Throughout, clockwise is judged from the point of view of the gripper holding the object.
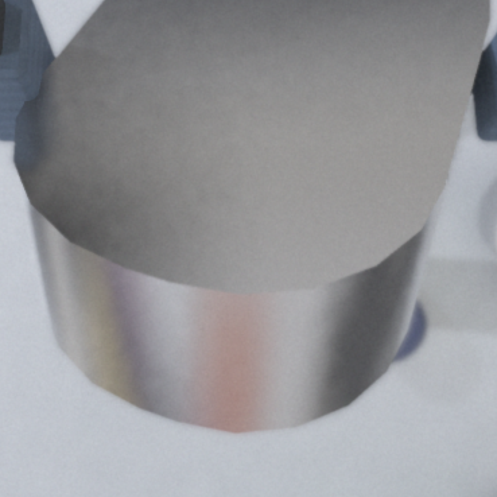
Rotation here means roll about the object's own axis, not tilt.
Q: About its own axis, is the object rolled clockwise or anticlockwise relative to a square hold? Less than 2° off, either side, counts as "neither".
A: Clockwise
